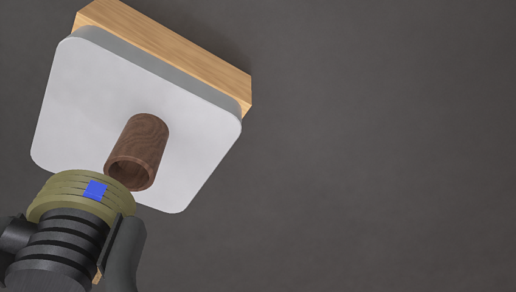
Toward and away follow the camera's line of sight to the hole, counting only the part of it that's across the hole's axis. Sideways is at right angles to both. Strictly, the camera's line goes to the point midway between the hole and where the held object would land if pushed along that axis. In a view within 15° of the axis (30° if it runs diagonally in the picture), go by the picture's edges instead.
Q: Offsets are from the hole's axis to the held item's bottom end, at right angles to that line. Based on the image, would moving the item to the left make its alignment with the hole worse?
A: Yes
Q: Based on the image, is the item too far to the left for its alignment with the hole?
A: Yes
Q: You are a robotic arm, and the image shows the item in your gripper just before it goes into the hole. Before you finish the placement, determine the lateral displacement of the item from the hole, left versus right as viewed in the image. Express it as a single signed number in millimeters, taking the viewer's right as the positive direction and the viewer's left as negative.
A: -9.3 mm
